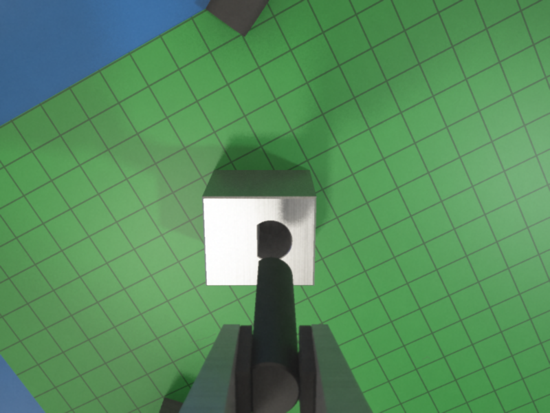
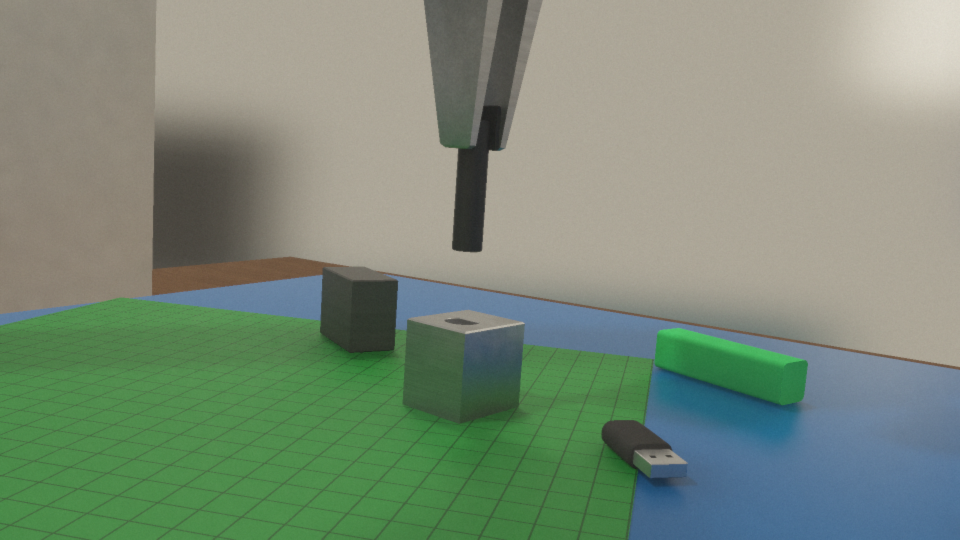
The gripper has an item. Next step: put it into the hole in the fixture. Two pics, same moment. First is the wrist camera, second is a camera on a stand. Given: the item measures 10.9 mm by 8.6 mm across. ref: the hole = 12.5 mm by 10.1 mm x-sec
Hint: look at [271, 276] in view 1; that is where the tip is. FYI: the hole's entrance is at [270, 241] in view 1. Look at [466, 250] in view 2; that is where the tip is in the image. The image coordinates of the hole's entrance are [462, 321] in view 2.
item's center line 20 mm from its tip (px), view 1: [270, 316]
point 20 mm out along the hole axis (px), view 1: [270, 268]
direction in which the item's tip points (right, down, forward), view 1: [0.00, -0.30, 0.95]
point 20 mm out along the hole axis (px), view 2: [465, 266]
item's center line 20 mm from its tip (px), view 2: [470, 194]
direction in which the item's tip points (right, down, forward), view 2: [-0.07, 0.99, 0.13]
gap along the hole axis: 25.9 mm
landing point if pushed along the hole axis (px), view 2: [462, 321]
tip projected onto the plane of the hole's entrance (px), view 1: [271, 239]

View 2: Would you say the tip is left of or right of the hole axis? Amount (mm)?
0.1 mm right

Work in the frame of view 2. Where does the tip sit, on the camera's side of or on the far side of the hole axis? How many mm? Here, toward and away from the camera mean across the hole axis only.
0.5 mm to the camera's side

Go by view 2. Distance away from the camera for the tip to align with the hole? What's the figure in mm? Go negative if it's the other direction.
0.5

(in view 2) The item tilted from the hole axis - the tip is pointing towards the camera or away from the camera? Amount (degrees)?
0°
